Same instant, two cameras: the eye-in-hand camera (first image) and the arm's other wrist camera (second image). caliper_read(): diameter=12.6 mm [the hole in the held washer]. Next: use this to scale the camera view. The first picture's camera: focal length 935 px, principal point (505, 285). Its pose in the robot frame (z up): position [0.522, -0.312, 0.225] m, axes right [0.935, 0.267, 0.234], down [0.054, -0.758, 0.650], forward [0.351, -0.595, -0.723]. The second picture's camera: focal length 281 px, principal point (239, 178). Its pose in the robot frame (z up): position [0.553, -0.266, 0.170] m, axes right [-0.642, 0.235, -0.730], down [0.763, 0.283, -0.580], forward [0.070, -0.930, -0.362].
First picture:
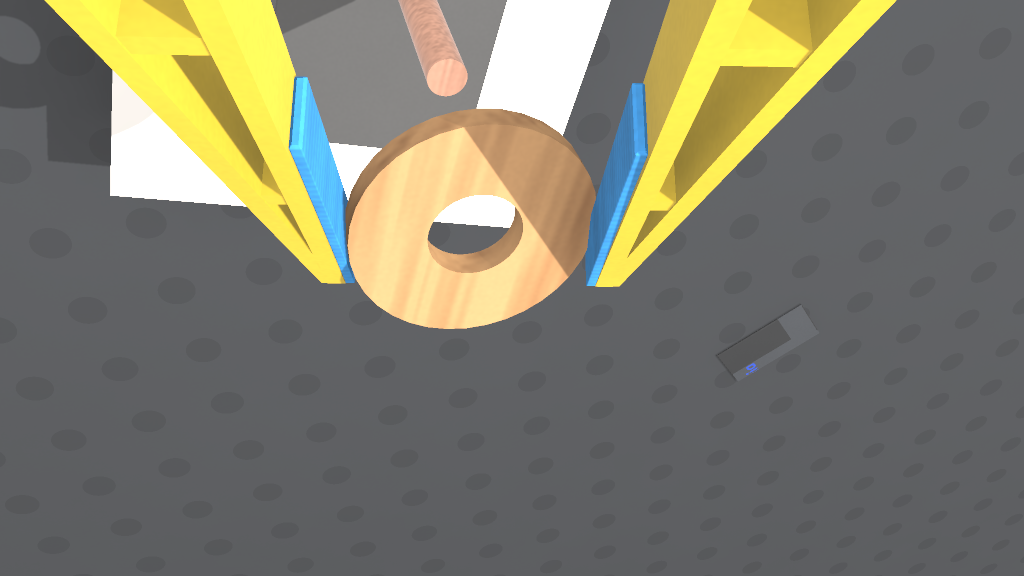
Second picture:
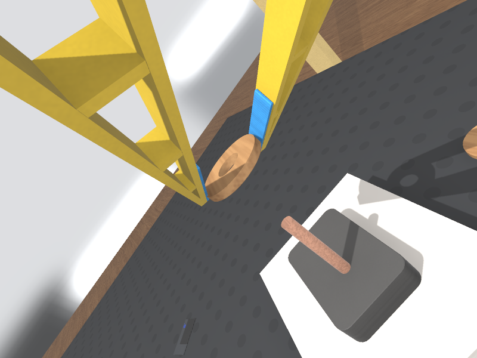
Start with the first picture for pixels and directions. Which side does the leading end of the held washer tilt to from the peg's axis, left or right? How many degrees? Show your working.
Leading end at (468, 216)
10 mm back along its center line: (486, 264)
If it were straight, that would be at (485, 265)
The difference has a component of 1.5 px right
At about 8.09 px/mm, that's 1.5 / 8.09 = 0.2 mm
Its rear end leans asin(0.2 / 10) = 1° that way, so its leading end points left
So: 1 degree left
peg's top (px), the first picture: (447, 77)
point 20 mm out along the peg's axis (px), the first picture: (473, 145)
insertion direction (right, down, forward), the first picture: [-0.23, -0.65, 0.72]
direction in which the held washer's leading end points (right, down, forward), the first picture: [-0.25, -0.65, 0.72]
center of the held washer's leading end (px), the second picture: (235, 169)
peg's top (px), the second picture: (286, 222)
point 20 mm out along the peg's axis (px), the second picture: (256, 198)
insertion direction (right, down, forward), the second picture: [0.73, 0.58, 0.36]
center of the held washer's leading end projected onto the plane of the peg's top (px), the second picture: (290, 214)
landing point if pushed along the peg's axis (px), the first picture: (422, 81)
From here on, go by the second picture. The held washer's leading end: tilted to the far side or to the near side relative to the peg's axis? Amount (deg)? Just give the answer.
0 degrees
